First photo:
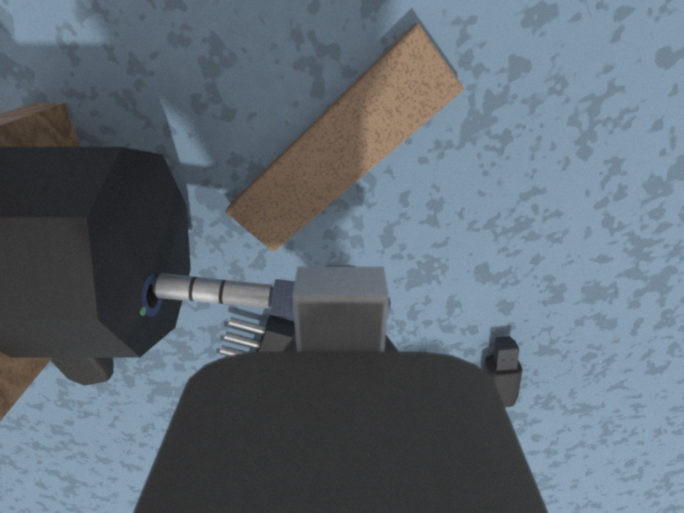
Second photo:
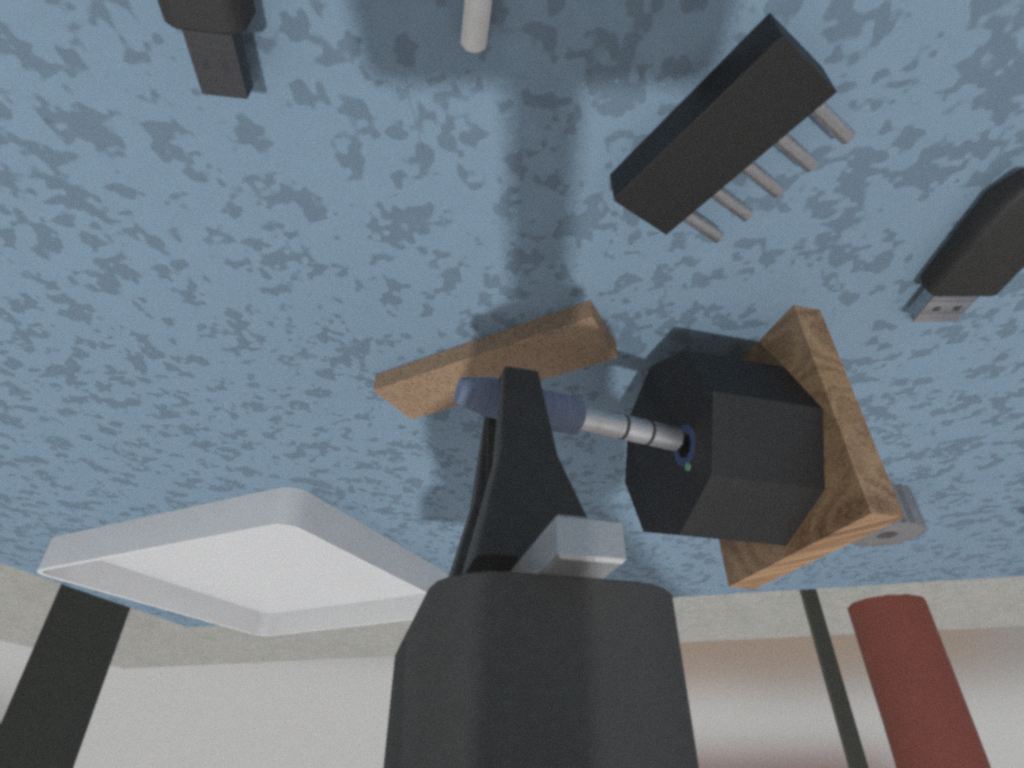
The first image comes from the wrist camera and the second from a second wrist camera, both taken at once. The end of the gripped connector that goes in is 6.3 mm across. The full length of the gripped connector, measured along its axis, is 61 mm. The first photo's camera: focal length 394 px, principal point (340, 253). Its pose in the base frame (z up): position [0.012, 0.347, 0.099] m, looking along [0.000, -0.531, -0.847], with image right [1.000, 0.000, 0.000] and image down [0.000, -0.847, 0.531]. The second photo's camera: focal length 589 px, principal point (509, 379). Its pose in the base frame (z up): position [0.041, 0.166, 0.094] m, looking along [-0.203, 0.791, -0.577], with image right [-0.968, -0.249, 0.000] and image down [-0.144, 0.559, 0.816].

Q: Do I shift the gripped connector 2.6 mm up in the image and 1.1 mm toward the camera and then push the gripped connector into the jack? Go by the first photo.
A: Not yet. That move goes the wrong way. Tilt the gripped connector's tail end 5.9 degrees up in the image and 4.8 degrees toward the camera, pivoting on its tip. Shift the gripped connector 2.6 mm down in the image and 1.1 mm toward the camera. Then guide it straight in.
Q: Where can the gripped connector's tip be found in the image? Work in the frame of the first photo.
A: (156, 285)
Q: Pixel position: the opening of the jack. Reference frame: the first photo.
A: (152, 295)
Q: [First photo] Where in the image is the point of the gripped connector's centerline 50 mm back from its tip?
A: (348, 304)
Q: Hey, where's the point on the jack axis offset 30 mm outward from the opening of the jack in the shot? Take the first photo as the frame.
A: (270, 295)
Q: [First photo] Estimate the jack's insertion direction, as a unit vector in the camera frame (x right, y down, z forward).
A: [-1.00, 0.00, 0.00]
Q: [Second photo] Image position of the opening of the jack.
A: (684, 445)
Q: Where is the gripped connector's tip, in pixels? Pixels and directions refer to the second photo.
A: (678, 439)
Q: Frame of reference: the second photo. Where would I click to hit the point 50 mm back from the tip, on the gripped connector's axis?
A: (501, 399)
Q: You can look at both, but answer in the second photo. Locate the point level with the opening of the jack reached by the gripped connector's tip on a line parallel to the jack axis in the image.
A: (679, 439)
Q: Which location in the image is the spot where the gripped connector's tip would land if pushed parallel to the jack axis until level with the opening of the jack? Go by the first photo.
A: (155, 285)
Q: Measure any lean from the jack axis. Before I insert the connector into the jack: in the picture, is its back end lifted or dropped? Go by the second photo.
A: Lifted
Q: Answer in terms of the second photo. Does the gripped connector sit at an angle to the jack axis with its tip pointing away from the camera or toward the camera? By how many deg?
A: Away, 6.3 degrees
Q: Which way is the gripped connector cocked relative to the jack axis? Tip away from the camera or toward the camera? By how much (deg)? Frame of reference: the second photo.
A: Away, 6.3 degrees
